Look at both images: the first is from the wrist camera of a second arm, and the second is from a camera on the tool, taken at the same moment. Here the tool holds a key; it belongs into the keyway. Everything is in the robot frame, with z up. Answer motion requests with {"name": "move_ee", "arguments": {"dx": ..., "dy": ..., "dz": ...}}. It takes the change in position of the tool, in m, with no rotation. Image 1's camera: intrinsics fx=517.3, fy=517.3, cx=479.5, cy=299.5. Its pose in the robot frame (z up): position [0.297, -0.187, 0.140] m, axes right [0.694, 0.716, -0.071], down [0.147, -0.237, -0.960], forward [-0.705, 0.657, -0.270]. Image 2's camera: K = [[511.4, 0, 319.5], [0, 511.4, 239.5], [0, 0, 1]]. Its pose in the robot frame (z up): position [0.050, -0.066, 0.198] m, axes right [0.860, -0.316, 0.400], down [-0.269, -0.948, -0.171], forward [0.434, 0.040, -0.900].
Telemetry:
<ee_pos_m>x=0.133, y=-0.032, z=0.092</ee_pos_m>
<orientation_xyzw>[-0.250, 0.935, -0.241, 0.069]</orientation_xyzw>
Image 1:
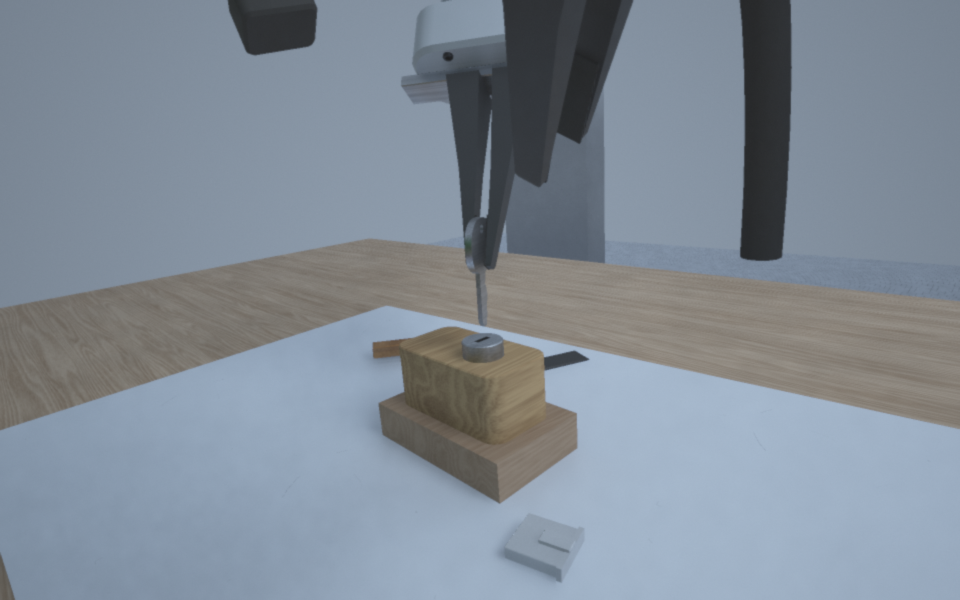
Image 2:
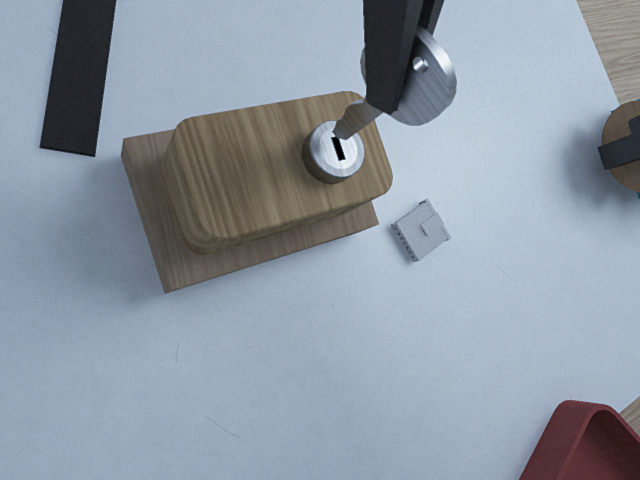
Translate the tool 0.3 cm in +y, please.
{"name": "move_ee", "arguments": {"dx": 0.000, "dy": 0.003, "dz": 0.000}}
